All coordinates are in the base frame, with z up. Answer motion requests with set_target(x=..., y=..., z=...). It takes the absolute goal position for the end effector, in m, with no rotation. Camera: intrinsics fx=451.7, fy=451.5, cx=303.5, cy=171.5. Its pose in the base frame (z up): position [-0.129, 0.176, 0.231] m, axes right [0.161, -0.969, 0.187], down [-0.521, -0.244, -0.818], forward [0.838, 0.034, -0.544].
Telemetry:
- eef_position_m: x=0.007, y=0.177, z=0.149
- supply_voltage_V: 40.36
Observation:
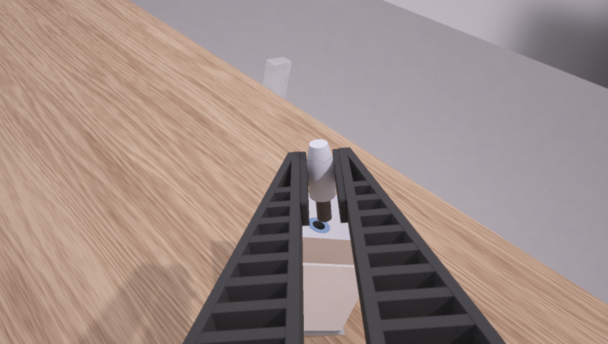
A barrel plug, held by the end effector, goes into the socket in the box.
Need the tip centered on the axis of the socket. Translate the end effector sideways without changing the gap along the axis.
set_target(x=0.036, y=0.175, z=0.148)
